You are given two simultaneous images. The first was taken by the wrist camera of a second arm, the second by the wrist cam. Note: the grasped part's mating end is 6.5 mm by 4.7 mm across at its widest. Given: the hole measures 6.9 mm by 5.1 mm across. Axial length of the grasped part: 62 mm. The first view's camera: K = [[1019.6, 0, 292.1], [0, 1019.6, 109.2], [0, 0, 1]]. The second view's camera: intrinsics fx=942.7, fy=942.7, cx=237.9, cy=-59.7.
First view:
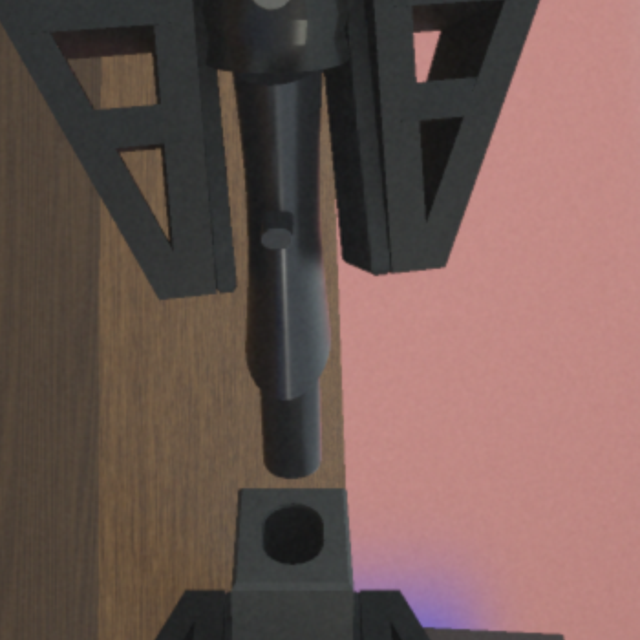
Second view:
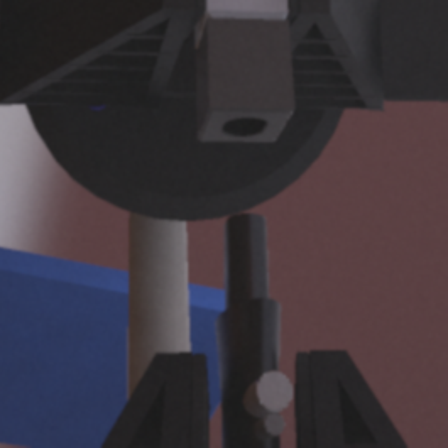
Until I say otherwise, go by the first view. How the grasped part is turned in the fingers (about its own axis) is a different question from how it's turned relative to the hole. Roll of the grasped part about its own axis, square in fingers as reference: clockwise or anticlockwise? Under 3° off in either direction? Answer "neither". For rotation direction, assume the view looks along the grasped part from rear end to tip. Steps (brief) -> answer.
Across its tip, its midline runs from [263, 455] to [322, 454]
Square in the fingers, that would run from [264, 458] to [321, 451]
So it's rolled about 12° clockwise
=> Clockwise
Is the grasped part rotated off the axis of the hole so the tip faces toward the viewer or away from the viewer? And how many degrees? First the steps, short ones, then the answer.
Tip at [292, 455]
30 mm back along its center line: [279, 100]
If it were straight, that would be at [292, 109]
The difference has a component of 10.2 px away from the viewer
At about 4.8 px/mm, that's 10.2 / 4.8 = 2.1 mm
Its rear end leans asin(2.1 / 30) = 4° that way, so its tip points toward the viewer
=> Toward, 4°
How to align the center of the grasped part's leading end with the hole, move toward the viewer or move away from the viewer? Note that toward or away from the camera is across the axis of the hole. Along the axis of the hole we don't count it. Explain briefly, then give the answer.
The first view: tip at [292, 455], hole at [292, 532]
The second view: tip at [244, 221], hole at [244, 127]
Let g be the gap along the axis, d the offset away from the first view's camera, and s the offset to the right in the first view
s ≈ 0.0 mm
In the first view it looks 5.8 mm out along the axis: 0.73 g + 0.68 d = 5.8
In the second view it looks 10.9 mm out along the axis: 0.95 g - 0.31 d + 0.06 s = 10.9
Solving: g = 10.6 mm, d = -2.8 mm
=> Away
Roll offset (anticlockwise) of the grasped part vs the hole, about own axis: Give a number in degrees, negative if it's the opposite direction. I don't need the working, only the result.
-2
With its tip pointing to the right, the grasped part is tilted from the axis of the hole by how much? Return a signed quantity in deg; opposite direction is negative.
+2
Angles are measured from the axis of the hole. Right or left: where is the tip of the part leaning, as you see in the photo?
right
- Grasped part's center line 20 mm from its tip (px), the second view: [249, 408]
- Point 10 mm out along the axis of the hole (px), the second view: [248, 210]
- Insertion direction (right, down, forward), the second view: [-0.04, -0.87, 0.49]
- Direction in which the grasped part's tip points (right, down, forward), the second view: [-0.02, -0.83, 0.55]
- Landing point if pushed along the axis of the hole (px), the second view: [241, 134]
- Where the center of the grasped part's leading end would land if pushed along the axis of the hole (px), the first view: [292, 556]
